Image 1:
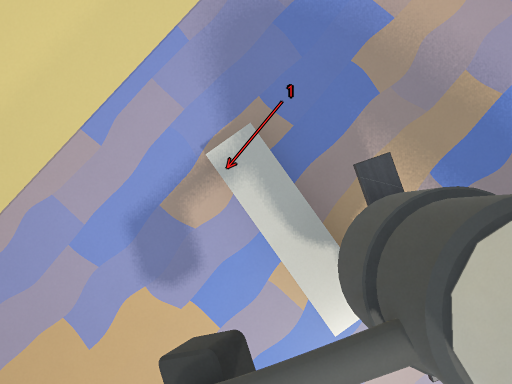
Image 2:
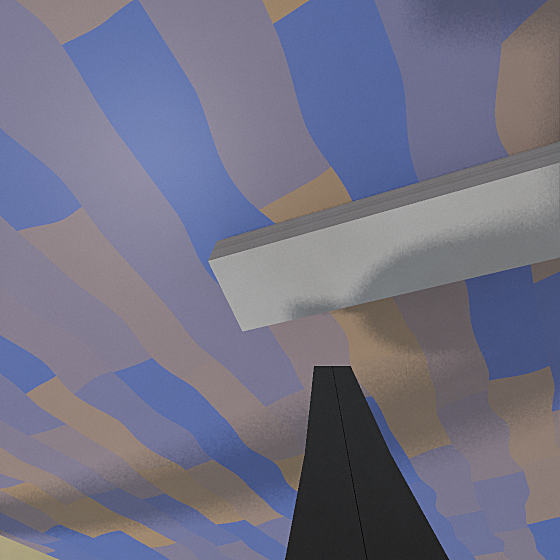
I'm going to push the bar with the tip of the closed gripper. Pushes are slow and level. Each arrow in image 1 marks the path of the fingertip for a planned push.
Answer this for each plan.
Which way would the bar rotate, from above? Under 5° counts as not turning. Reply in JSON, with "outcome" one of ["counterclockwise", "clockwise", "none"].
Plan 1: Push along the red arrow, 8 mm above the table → {"outcome": "counterclockwise"}
